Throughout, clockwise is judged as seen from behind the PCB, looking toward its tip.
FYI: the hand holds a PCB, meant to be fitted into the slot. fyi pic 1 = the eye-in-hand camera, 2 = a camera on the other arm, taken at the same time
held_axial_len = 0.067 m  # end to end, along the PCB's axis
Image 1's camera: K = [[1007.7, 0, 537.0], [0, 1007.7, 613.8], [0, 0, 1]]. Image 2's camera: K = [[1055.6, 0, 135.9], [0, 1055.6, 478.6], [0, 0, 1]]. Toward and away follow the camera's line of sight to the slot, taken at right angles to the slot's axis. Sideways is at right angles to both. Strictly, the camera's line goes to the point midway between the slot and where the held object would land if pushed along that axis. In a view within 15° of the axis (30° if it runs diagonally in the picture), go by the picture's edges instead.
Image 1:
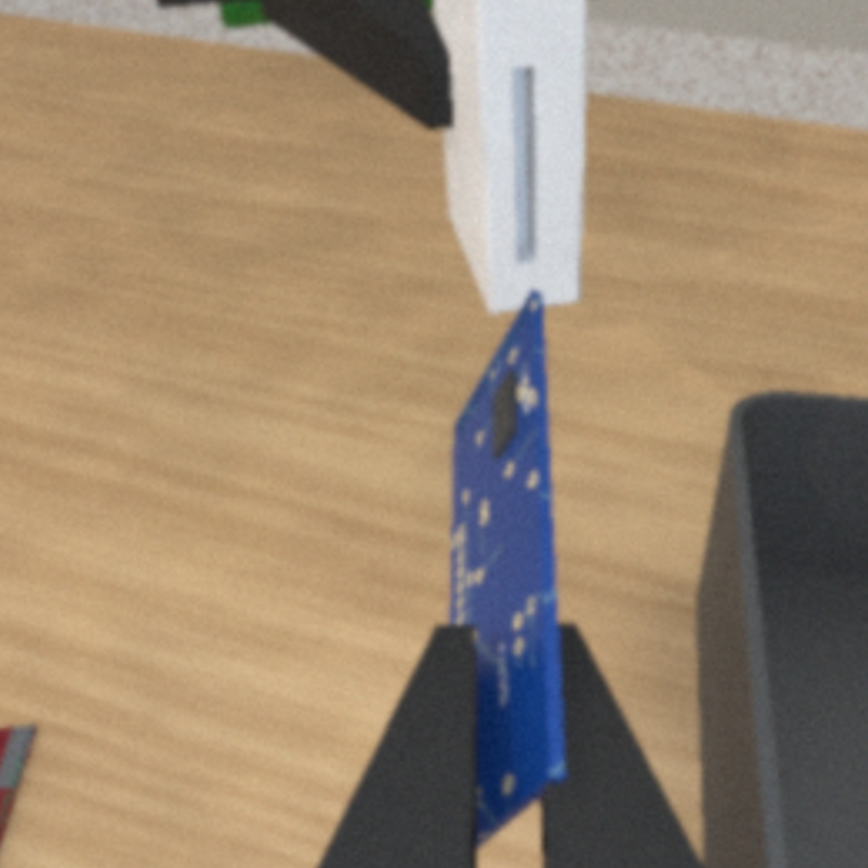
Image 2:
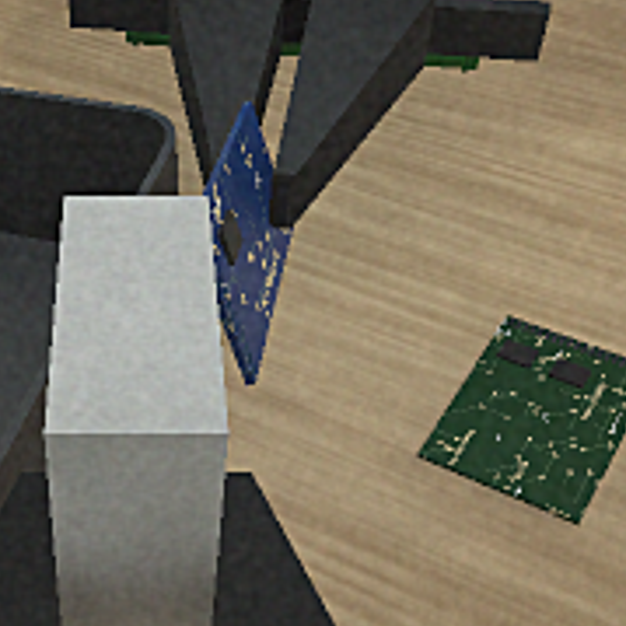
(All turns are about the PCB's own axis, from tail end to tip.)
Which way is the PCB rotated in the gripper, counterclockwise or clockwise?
clockwise
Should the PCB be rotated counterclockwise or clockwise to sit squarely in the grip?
counterclockwise
